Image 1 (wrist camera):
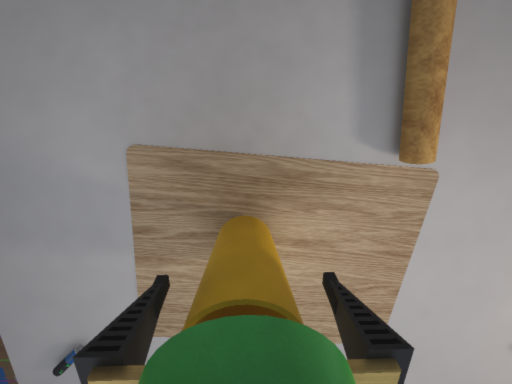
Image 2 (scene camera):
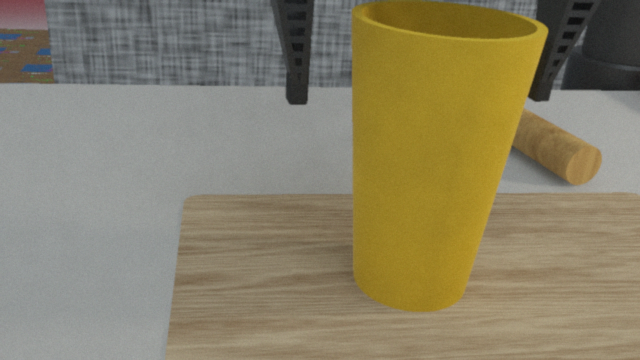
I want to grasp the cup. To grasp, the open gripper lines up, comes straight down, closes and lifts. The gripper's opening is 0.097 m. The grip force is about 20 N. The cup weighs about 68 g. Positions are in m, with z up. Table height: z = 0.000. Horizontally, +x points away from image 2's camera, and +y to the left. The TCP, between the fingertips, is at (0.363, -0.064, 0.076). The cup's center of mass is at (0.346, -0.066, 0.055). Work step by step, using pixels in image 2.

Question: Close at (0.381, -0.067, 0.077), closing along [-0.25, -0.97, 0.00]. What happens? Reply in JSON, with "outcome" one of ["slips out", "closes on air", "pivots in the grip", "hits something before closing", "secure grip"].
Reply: Open fingertips: (315, 69) and (538, 99)
Their height above the table: 0.077 m
Way in: clear.
The fingers overlap it by 0.035 m from their tips.
They meet a corner or a slope.
That's too steep for friction to hold.
Answer: {"outcome": "slips out"}
